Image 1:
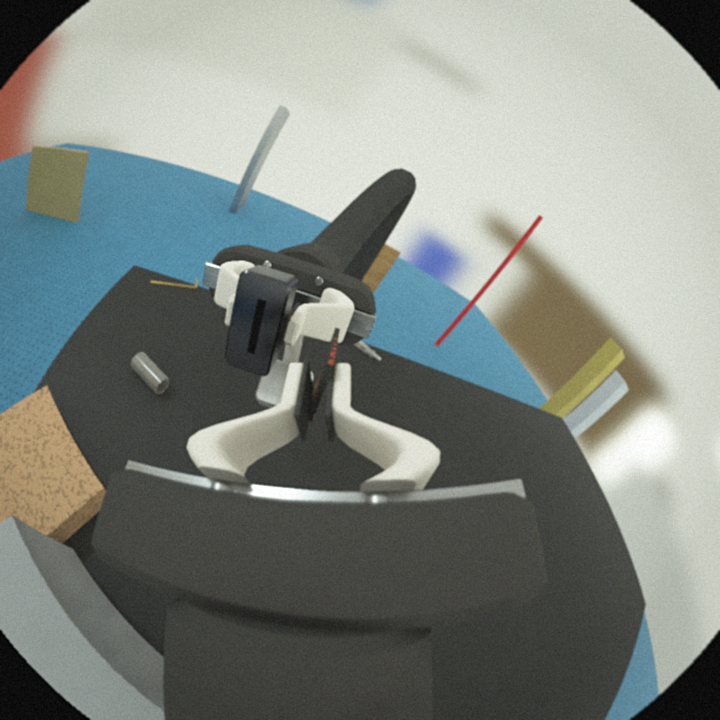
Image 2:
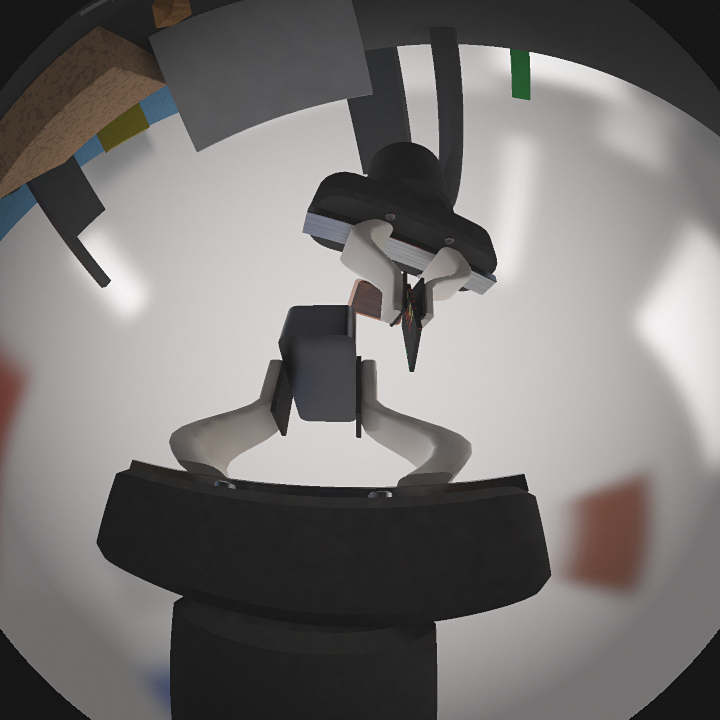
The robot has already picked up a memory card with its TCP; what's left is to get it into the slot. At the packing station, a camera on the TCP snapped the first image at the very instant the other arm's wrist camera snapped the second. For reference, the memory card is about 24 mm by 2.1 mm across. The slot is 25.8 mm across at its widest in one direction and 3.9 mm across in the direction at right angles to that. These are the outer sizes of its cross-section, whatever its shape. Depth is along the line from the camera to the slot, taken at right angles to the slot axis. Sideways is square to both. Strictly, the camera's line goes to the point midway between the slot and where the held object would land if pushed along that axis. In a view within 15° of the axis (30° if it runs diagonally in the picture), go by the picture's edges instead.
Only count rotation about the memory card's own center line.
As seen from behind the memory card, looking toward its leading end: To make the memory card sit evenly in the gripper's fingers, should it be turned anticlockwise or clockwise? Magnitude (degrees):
Anticlockwise, 20 degrees
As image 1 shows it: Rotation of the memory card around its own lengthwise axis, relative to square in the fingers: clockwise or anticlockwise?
Clockwise
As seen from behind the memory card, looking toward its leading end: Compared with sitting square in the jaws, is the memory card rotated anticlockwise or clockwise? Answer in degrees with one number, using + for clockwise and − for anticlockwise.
+20
